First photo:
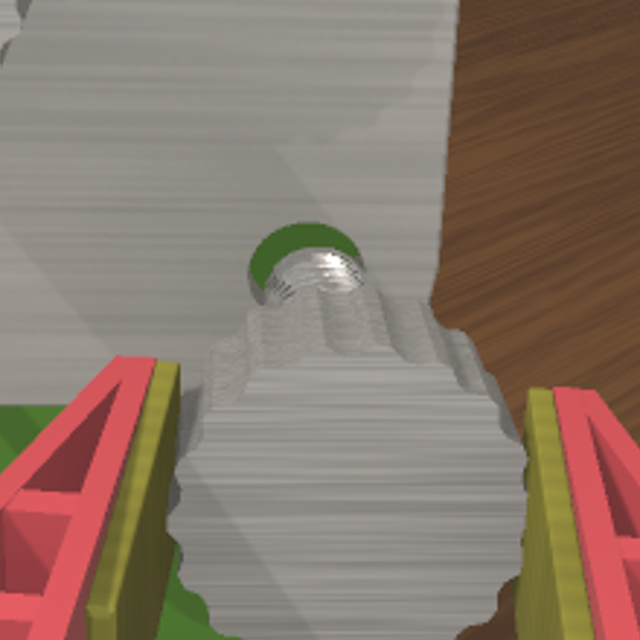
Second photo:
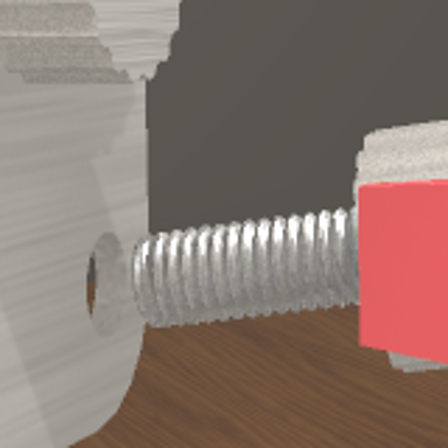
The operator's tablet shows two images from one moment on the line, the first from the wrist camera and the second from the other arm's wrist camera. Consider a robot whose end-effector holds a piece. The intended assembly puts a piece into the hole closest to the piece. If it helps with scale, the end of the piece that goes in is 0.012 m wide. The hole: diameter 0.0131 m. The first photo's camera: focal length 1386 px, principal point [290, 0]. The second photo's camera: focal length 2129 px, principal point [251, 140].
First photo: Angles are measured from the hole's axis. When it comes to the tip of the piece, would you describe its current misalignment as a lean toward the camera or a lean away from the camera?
Away

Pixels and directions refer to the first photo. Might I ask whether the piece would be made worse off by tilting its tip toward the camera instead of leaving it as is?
No

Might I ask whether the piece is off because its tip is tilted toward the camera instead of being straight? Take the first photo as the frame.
No

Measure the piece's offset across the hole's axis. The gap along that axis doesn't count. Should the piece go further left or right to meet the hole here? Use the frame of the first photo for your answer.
left

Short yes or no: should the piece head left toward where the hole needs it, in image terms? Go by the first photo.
Yes
